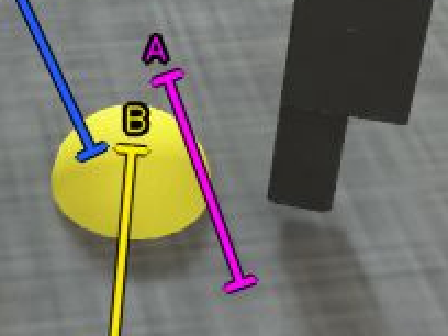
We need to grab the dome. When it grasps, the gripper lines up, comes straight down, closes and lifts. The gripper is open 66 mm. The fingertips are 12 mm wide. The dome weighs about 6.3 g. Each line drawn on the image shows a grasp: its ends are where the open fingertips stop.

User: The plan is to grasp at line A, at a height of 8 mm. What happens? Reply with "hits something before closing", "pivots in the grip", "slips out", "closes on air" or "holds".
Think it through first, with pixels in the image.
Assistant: Open fingertips: (167, 77) and (240, 283)
Way in: clear.
The fingers overlap it by 8 mm from their tips.
They meet a corner or a slope.
That's too steep for friction to hold.
Answer: slips out
